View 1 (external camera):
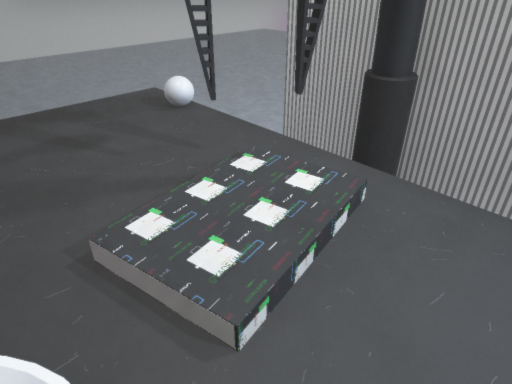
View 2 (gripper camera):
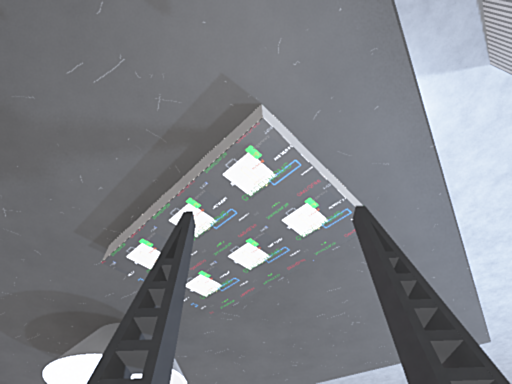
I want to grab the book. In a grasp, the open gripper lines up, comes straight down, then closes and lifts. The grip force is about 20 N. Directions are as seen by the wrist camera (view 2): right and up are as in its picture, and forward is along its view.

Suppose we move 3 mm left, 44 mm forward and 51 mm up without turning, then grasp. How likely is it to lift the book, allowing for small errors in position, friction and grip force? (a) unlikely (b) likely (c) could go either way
a

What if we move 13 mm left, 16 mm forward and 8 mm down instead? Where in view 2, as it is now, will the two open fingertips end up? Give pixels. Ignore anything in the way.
[175, 231] and [317, 227]
